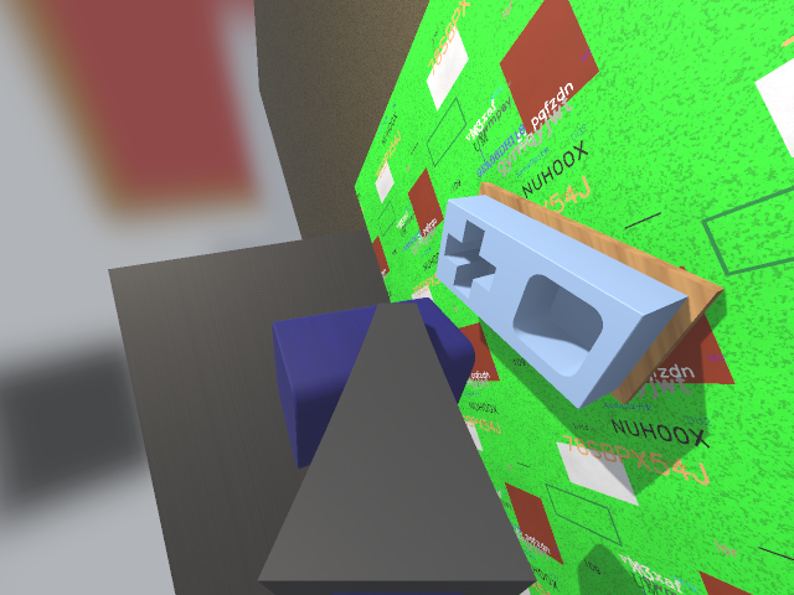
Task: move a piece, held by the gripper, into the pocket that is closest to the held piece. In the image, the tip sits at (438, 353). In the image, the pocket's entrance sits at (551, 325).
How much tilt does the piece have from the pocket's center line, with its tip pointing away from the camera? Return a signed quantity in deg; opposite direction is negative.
4
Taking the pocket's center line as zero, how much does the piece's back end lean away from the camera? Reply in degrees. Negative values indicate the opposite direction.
-4
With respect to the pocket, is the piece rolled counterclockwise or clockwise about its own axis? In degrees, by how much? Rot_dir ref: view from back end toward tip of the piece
0 degrees
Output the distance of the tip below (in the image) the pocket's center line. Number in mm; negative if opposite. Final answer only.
-5.8
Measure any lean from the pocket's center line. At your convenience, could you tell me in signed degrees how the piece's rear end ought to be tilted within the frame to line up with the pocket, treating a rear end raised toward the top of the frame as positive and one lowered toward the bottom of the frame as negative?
-4°
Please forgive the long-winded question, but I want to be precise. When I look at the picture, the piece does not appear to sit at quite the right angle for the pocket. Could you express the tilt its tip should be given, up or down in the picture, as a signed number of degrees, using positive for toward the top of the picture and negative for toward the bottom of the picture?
+4°
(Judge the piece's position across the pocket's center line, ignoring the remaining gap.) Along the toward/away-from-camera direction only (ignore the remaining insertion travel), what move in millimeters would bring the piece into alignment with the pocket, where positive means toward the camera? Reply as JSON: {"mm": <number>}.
{"mm": 1.8}
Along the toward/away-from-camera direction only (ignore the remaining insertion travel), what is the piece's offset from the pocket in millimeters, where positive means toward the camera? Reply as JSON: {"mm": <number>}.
{"mm": -1.8}
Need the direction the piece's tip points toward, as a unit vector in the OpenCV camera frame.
[0.88, -0.14, 0.45]
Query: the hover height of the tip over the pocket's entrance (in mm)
67.9 mm
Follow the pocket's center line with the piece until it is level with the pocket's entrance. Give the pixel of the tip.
(543, 315)
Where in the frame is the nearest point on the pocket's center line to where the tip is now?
(445, 365)
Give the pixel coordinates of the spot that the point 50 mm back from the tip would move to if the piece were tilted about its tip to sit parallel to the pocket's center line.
(331, 391)
